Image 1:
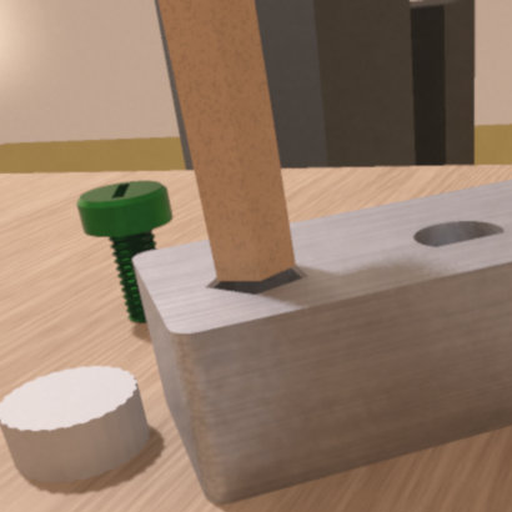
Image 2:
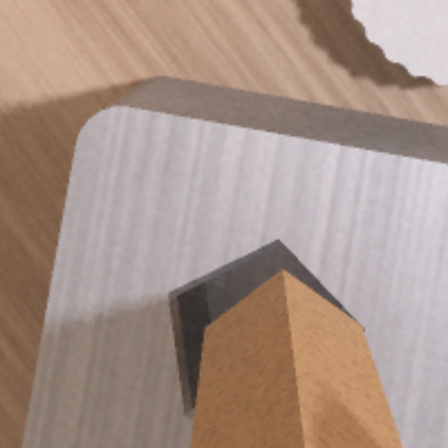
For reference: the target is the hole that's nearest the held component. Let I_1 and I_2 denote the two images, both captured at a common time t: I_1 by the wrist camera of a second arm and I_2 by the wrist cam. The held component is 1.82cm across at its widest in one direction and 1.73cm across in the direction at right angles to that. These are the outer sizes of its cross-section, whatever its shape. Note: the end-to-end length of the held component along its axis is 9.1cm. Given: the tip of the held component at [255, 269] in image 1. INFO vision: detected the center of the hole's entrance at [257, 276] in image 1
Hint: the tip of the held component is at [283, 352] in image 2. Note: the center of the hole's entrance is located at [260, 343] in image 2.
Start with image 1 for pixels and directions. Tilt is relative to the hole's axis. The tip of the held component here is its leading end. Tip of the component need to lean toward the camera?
No
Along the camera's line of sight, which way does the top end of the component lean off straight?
Away from the camera
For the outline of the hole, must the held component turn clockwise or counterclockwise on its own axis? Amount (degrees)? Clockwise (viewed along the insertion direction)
11 deg clockwise
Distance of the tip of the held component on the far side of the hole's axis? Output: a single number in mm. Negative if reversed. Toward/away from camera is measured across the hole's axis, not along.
2.8
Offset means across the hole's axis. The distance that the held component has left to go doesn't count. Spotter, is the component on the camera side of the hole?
No
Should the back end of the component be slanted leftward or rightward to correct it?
It should be slanted rightward.
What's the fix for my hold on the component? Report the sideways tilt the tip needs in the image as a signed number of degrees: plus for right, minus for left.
-2°
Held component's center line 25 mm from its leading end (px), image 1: [234, 154]
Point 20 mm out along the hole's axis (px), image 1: [244, 185]
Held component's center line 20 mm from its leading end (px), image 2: [289, 409]
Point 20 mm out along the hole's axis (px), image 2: [252, 402]
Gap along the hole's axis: 0.7 mm
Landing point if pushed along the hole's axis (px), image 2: [284, 350]
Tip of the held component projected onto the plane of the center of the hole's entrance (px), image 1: [255, 272]
